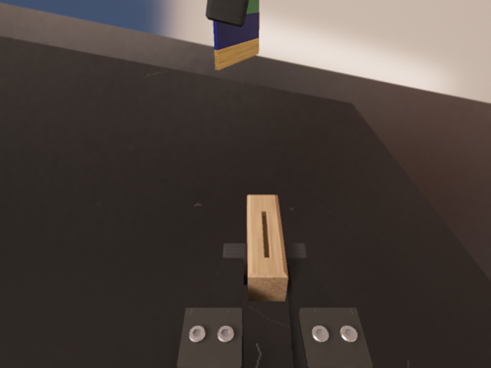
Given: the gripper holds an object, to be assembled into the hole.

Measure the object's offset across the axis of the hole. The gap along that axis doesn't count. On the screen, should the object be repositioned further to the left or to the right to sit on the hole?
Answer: It should be repositioned further to the right.
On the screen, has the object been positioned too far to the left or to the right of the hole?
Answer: It has been positioned too far to the left.
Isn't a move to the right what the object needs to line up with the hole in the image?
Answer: Yes
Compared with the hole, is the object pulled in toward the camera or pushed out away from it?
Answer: Pulled in
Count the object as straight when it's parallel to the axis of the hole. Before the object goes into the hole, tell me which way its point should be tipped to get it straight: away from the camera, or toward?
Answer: Away
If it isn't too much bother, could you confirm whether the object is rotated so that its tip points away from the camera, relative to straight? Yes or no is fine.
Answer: No
